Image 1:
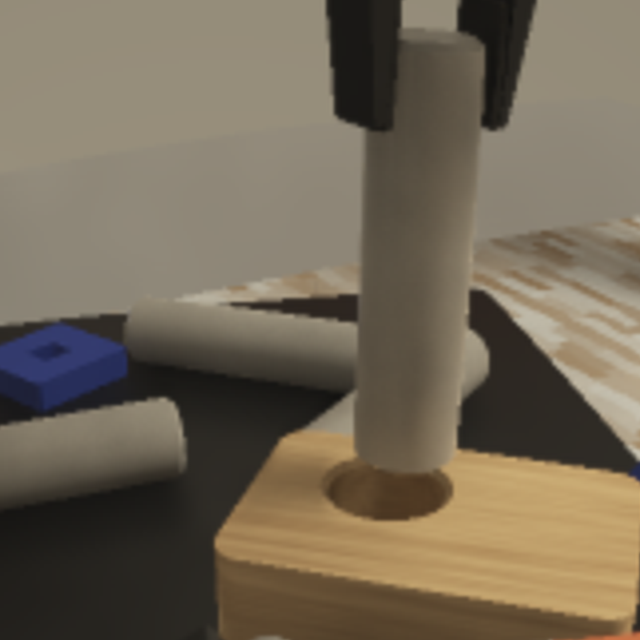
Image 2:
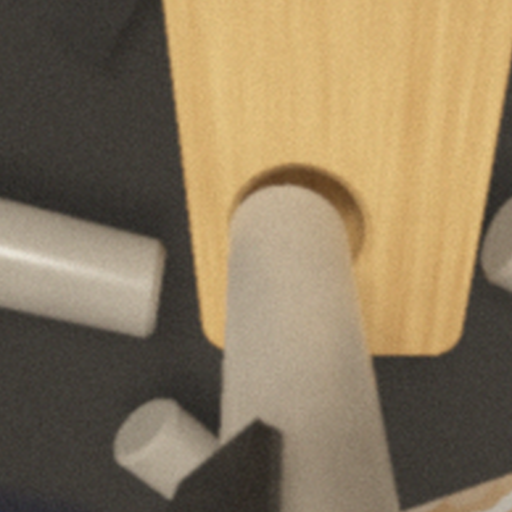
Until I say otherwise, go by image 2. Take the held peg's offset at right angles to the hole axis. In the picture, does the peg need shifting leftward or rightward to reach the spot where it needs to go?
It needs shifting rightward.
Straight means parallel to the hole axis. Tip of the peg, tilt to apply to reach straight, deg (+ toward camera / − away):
2°
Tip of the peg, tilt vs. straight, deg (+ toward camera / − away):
-2°
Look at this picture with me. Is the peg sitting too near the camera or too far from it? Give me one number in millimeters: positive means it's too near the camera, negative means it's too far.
+4 mm
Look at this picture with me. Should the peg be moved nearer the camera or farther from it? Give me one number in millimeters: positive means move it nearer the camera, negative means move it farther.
-4 mm
